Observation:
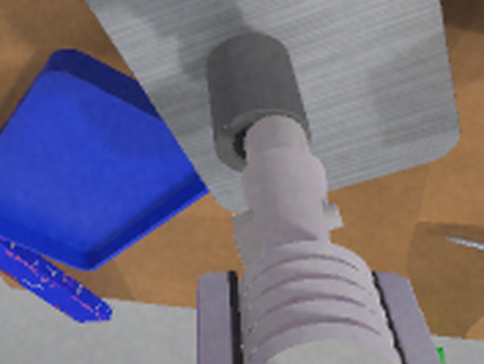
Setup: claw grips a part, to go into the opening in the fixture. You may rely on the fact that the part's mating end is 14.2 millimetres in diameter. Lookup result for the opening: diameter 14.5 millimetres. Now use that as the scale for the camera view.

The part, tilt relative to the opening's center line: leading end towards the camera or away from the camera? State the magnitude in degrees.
away, 14 degrees

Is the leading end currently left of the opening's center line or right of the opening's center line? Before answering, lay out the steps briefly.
Leading end at (274, 139), opening at (263, 144)
Gap along the axis ≈ 1.8 mm
Pushed straight in, it lands at (273, 134)
Its miss has a component of 12.1 px right
Scale that way ≈ 4.25 px/mm
Offset = 12.1 / 4.25 = 2.8 mm
=> right

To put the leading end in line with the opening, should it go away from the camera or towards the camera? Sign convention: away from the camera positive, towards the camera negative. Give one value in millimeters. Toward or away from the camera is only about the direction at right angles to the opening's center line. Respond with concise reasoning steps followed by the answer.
Leading end at (274, 139), opening at (263, 144)
Gap along the axis ≈ 1.8 mm
Pushed straight in, it lands at (273, 134)
Its miss has a component of 8.0 px towards the camera
Scale that way ≈ 2.78 px/mm
Offset = 8.0 / 2.78 = 2.9 mm
=> +2.9
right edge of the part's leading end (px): (303, 134)
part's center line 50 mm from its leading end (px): (312, 325)
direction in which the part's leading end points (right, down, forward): [0.00, -0.44, 0.90]
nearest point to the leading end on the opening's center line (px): (264, 150)
